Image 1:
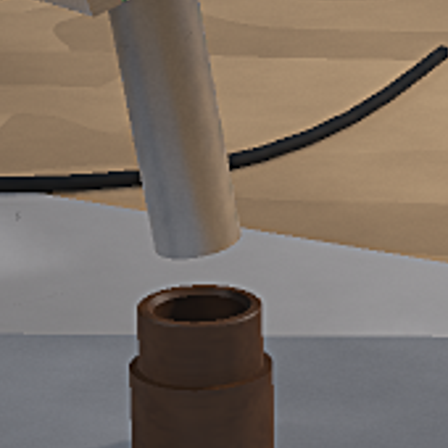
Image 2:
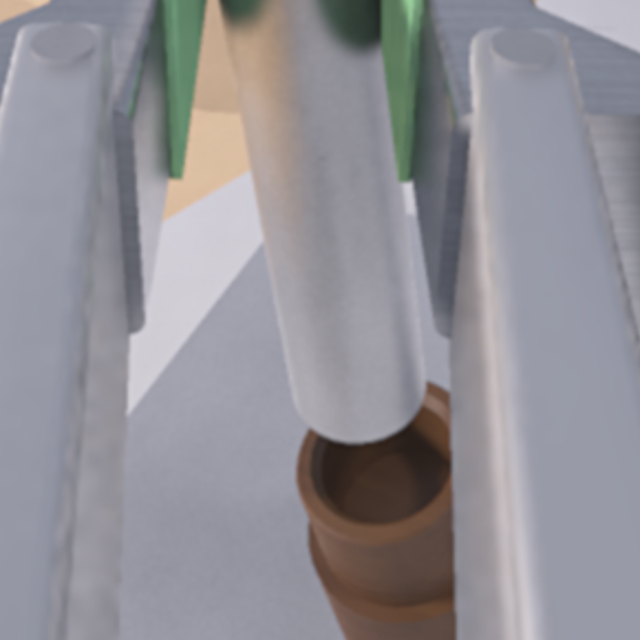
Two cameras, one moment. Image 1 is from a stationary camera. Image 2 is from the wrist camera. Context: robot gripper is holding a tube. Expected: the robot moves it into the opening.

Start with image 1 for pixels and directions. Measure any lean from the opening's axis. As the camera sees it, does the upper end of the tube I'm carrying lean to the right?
No
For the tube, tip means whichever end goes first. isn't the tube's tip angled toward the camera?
no
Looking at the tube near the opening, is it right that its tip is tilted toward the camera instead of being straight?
No
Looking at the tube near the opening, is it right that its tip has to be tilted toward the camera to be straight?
Yes
